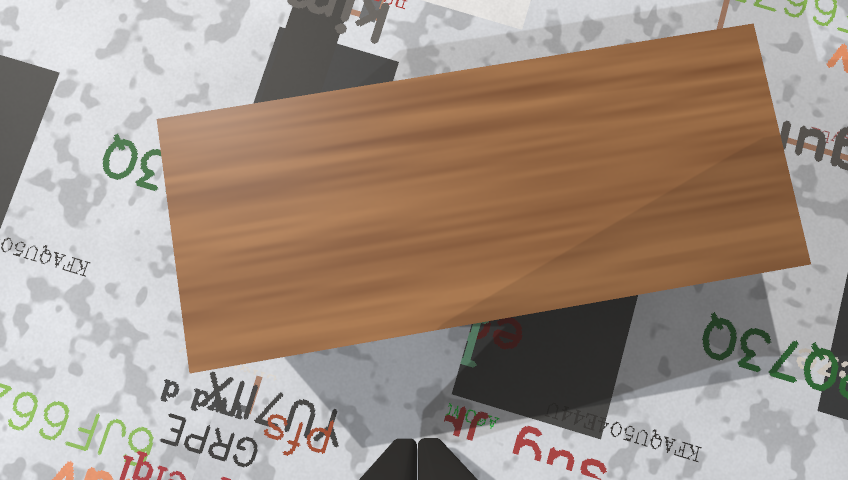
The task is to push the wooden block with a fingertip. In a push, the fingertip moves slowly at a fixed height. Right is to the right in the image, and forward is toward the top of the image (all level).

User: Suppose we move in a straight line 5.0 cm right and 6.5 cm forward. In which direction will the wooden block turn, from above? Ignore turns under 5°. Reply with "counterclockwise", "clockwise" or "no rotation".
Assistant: counterclockwise

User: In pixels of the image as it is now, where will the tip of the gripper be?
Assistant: (622, 176)

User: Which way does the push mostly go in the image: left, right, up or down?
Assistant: up

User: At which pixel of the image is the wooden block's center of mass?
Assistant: (468, 212)

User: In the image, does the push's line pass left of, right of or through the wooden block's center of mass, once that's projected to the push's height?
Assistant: Right of it
